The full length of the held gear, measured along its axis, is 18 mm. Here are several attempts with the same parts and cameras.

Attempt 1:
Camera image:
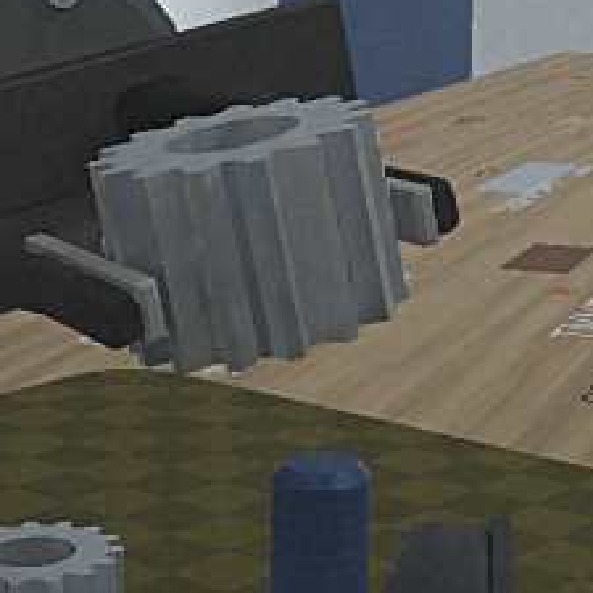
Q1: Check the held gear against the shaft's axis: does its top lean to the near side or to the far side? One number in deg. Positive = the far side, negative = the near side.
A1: -4.9

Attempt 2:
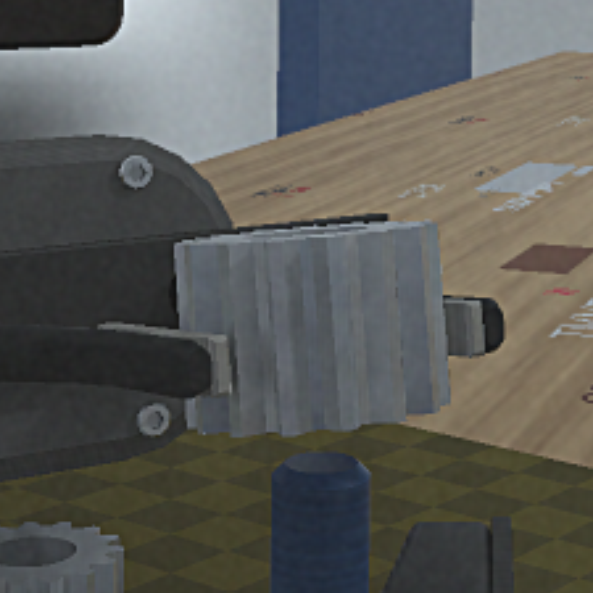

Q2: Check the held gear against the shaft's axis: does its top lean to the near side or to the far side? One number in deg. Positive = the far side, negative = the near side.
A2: 7.6

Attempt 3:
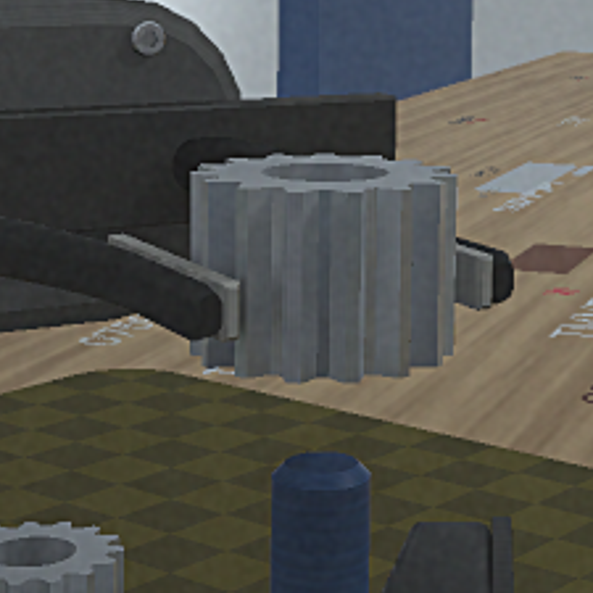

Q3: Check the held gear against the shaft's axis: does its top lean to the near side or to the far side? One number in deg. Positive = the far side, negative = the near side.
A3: 0.0

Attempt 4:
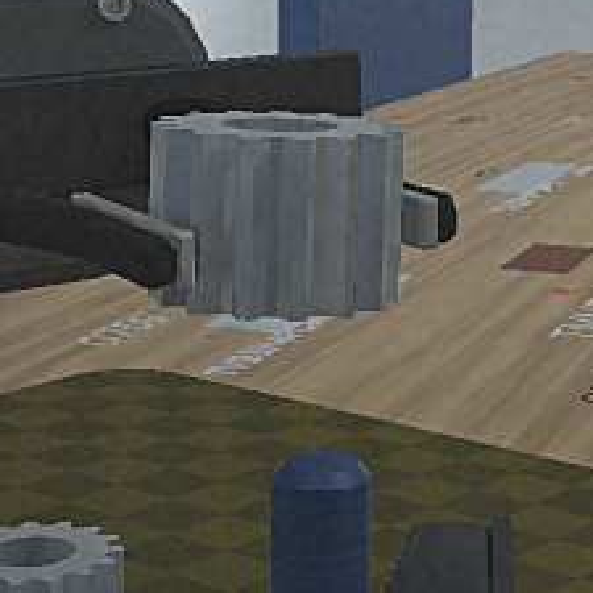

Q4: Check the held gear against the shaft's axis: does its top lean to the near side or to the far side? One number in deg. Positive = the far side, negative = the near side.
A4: 0.7

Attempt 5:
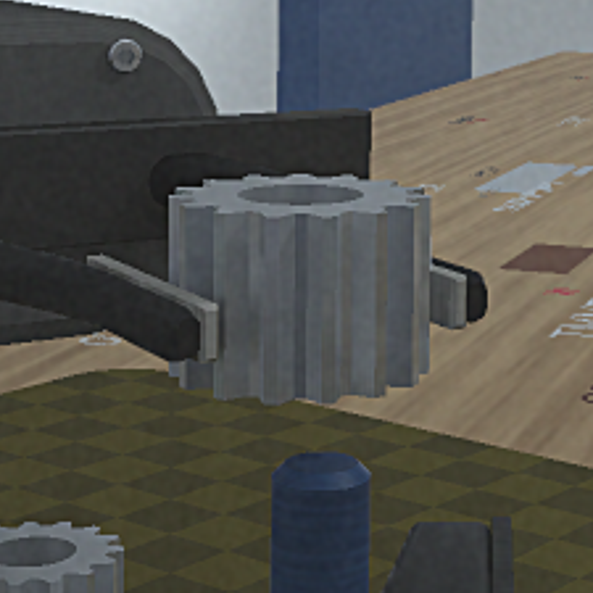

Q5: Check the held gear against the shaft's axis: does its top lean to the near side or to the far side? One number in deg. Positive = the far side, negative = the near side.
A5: -0.3

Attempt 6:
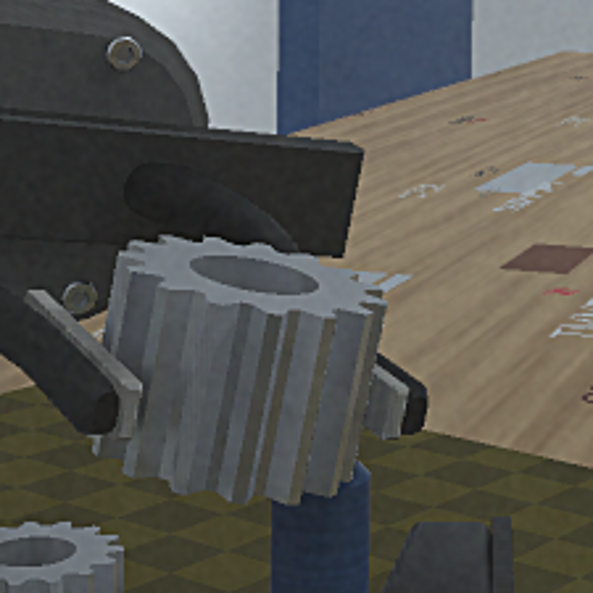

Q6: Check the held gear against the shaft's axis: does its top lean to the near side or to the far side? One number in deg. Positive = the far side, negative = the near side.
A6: -2.8

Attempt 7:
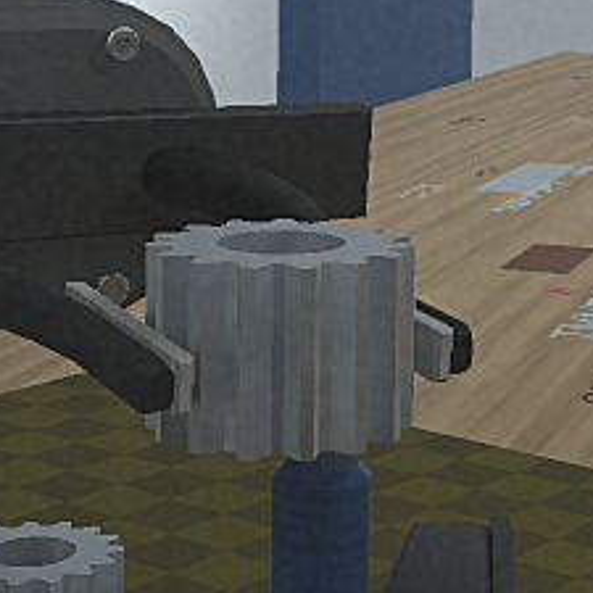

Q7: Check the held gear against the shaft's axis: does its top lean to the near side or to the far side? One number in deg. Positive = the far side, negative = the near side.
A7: 0.0

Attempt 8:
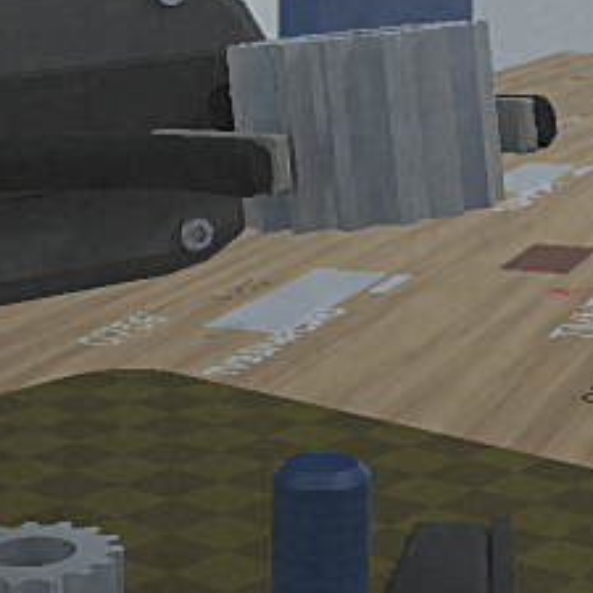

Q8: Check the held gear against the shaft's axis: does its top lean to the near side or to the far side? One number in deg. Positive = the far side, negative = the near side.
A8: 2.6
